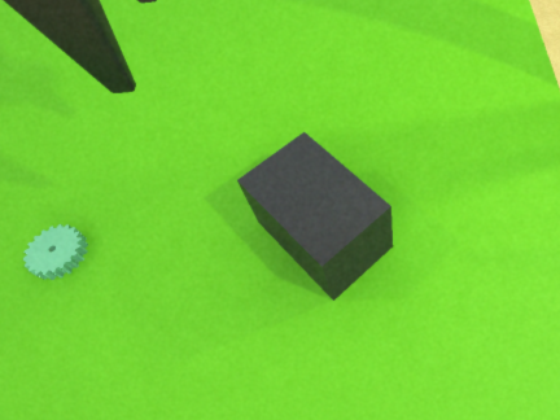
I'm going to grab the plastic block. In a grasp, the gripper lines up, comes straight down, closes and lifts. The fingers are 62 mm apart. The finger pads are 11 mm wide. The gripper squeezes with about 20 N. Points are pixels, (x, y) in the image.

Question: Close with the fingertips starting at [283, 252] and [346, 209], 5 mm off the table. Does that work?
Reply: No.
